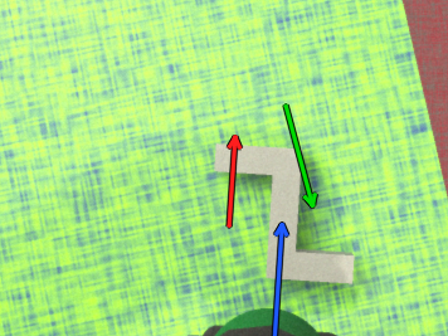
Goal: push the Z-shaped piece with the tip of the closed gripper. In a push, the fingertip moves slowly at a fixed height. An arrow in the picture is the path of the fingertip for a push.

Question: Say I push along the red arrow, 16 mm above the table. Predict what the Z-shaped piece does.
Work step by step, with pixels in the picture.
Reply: The push goes from [229, 225] to [235, 137].
In the picture, it goes mostly up.
The center of mass is at [284, 212].
The push's line passes left of the center of mass.
Pushing up, left of the center of mass, turns it clockwise.
Answer: It slides, and turns clockwise by about 15° (seen from above).
